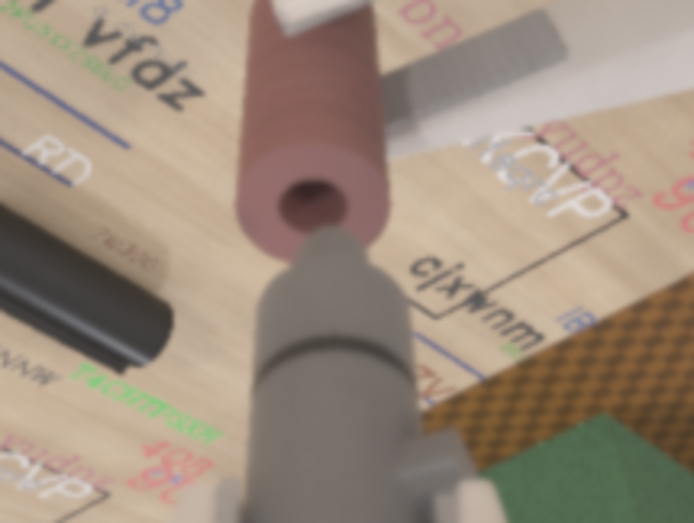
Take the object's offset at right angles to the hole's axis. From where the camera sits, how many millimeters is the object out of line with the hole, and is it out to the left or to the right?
1.6 mm, to the right
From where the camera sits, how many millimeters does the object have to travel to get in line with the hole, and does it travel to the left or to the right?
1.6 mm, to the left
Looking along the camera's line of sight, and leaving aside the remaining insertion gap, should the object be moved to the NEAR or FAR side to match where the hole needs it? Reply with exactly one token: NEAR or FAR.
FAR
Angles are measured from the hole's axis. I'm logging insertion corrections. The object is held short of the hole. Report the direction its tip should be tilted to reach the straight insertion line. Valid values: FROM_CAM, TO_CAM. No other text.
TO_CAM
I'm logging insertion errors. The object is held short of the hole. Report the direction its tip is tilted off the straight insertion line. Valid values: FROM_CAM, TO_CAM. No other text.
FROM_CAM
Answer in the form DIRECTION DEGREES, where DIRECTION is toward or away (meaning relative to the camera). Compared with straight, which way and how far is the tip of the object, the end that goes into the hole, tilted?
away 3
